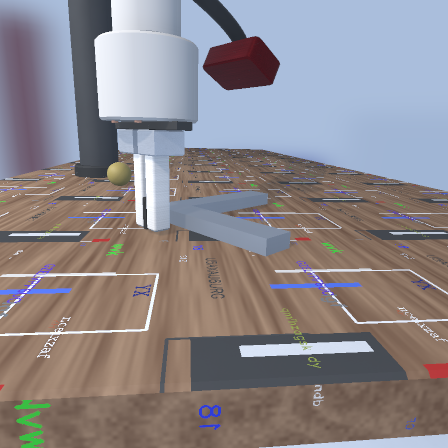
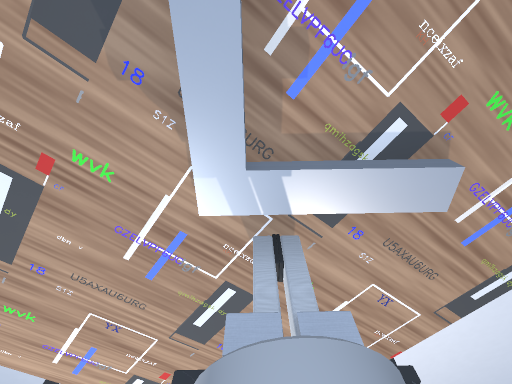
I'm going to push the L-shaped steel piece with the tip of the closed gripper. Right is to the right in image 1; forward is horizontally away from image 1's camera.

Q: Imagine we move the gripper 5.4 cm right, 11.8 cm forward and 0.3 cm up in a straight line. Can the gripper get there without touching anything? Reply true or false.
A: false
